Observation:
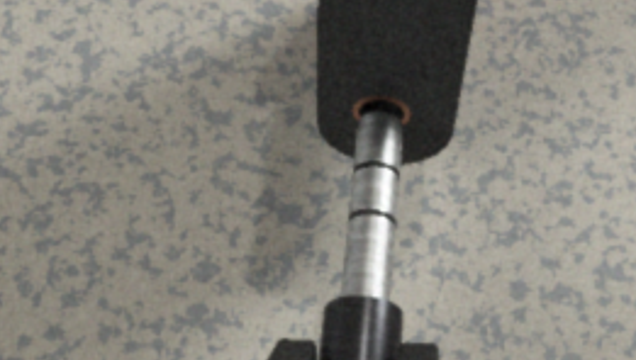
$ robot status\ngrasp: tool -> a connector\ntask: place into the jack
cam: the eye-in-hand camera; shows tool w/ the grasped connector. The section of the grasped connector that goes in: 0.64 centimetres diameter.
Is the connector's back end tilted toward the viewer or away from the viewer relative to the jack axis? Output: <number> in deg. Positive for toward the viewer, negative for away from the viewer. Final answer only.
0.0
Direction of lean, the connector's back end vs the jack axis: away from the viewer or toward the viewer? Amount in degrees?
0.0°
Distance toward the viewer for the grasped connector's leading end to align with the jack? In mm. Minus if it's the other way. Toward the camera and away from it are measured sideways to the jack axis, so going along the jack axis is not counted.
-0.7
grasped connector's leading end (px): (381, 120)
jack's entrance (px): (381, 112)
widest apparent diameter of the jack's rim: 46 px
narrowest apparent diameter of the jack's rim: 27 px
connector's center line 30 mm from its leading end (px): (363, 313)
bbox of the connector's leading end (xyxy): [365, 110, 396, 129]
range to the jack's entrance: 16.0 cm
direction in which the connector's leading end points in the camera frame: [0.04, -0.83, 0.56]
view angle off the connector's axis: 54.6°
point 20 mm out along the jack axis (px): (370, 234)
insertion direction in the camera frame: [0.04, -0.83, 0.56]
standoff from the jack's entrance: 1.8 mm
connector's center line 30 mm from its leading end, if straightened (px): (363, 313)
